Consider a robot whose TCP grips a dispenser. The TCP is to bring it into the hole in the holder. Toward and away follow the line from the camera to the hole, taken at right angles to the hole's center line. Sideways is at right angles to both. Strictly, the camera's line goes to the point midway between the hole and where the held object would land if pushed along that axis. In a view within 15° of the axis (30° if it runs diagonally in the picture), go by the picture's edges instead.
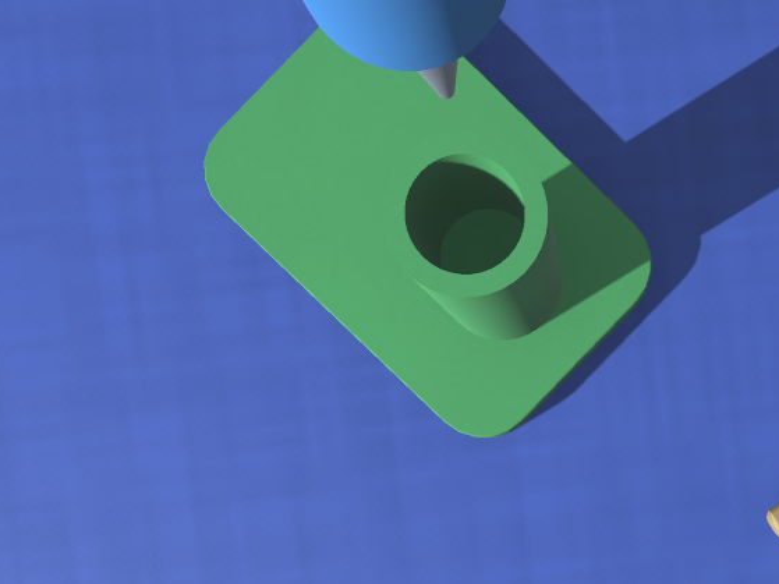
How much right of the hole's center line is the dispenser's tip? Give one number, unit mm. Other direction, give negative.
4.5

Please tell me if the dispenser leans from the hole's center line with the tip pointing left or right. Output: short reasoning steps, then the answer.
Tip at (445, 89)
20 mm back along its center line: (417, 4)
If it were straight, that would be at (408, 1)
The difference has a component of 7.1 px right
At about 10.92 px/mm, that's 7.1 / 10.92 = 0.7 mm
Its upper end leans asin(0.7 / 20) = 2° that way, so its tip points left
Answer: left

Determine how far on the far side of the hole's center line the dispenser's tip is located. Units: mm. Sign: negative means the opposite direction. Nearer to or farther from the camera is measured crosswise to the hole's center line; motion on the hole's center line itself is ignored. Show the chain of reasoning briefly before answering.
Tip at (445, 89), hole at (464, 214)
Gap along the axis ≈ 15.3 mm
Pushed straight in, it lands at (465, 137)
Its miss has a component of 68.8 px away from the camera
Scale that way ≈ 7.78 px/mm
Offset = 68.8 / 7.78 = 8.8 mm
Answer: 8.8

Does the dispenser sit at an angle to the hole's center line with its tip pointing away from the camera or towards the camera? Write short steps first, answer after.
Tip at (445, 89)
20 mm back along its center line: (417, 4)
If it were straight, that would be at (408, 1)
The difference has a component of 7.1 px towards the camera
At about 11.21 px/mm, that's 7.1 / 11.21 = 0.6 mm
Its upper end leans asin(0.6 / 20) = 2° that way, so its tip points away from the camera
Answer: away
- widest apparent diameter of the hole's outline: 122 px
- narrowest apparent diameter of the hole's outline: 119 px
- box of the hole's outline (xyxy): [404, 154, 524, 273]
